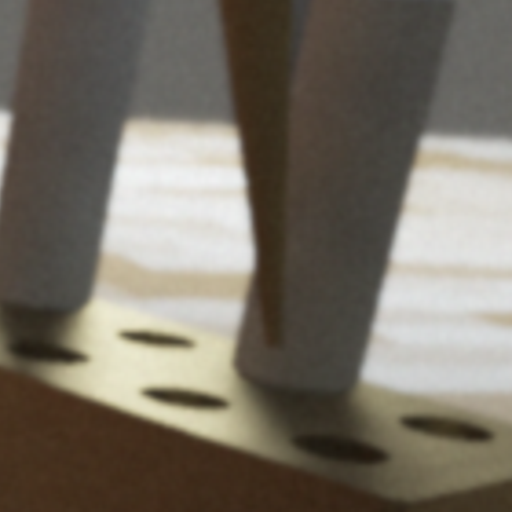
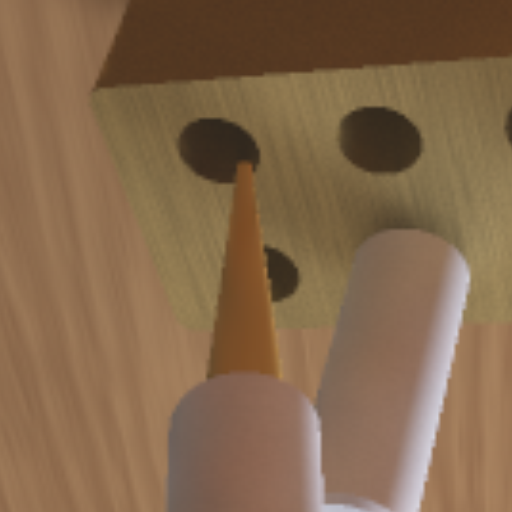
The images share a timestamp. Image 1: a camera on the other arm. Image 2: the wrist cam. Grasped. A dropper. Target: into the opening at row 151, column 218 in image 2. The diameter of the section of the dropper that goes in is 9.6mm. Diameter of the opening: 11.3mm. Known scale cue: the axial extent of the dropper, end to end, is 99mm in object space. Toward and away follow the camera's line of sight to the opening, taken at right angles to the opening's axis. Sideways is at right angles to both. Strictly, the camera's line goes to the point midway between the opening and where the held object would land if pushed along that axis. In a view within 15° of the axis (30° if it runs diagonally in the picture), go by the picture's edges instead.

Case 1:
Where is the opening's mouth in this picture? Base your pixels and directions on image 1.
[339, 449]

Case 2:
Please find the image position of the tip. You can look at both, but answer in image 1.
[274, 346]

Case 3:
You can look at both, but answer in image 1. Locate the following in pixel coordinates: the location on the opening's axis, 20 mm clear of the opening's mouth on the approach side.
[383, 276]

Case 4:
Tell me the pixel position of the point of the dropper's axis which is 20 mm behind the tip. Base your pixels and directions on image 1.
[264, 166]

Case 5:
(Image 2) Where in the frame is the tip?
[244, 168]

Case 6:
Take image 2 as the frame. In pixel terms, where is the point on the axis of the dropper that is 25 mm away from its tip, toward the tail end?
[244, 286]

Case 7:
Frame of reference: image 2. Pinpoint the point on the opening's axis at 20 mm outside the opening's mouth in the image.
[182, 256]

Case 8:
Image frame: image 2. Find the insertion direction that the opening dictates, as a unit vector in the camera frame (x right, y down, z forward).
[0.22, -0.80, 0.55]

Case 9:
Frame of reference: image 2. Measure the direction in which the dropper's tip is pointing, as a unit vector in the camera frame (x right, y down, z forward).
[0.00, -0.72, 0.69]

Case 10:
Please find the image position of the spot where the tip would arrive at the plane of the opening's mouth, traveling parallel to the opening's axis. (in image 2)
[262, 112]

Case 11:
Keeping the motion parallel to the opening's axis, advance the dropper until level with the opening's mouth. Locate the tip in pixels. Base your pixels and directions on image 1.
[253, 435]

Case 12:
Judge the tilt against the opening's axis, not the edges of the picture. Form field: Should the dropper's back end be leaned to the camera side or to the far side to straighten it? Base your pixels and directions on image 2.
The back end should be leaned 13° to the far side.

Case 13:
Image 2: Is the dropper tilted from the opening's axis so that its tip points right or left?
Left

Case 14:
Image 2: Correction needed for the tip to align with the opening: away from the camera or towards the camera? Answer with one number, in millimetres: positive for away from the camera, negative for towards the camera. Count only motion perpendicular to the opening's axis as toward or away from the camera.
8.9

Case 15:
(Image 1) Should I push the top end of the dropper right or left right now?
Right

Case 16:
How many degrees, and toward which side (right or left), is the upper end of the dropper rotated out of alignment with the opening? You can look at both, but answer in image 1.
16° to the left
